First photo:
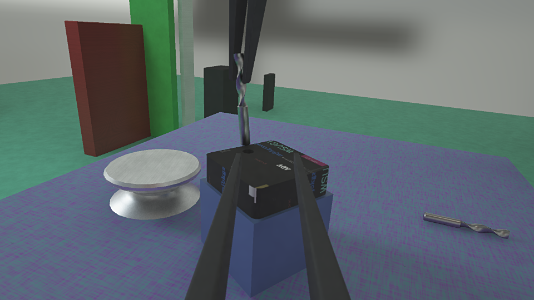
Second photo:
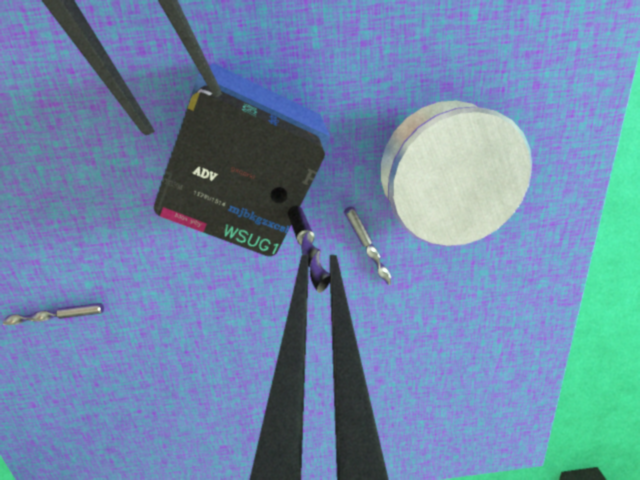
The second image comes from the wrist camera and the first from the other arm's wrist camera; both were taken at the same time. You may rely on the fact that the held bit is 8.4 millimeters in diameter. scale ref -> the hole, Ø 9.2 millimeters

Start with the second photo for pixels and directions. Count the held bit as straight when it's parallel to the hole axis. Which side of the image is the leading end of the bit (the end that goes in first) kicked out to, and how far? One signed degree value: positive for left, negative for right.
6°

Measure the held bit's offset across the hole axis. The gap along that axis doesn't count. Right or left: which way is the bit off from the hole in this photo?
It's off to the right.

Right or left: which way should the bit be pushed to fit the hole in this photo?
It should be pushed to the left.

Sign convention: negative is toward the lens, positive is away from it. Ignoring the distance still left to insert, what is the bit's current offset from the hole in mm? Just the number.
10
